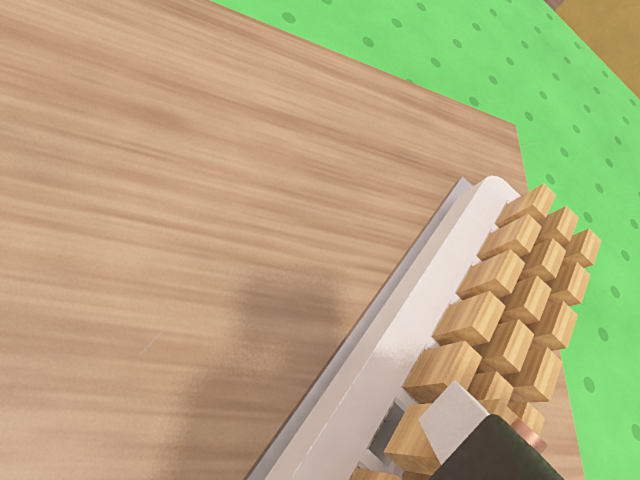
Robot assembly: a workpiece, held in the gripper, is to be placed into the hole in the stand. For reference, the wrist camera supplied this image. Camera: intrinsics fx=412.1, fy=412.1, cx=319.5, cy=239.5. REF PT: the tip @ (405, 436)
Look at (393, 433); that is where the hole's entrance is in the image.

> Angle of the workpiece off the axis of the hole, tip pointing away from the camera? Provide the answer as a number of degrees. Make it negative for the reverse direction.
0
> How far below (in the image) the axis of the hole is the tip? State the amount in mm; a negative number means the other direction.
0.6
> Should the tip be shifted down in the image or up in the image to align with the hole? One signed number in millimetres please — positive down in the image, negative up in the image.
-0.6
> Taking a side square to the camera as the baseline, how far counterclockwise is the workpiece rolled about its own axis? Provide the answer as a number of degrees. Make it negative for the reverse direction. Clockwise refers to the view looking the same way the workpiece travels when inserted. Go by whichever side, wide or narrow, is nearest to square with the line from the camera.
-36
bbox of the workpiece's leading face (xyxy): [383, 404, 426, 470]
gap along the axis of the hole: 5.8 mm
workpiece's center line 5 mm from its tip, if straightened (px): (415, 436)
